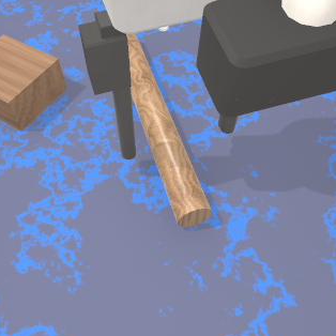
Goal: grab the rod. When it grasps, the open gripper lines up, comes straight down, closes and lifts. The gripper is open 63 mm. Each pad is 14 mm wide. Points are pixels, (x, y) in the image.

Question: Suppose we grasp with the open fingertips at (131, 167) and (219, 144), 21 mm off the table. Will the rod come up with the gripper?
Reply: No.
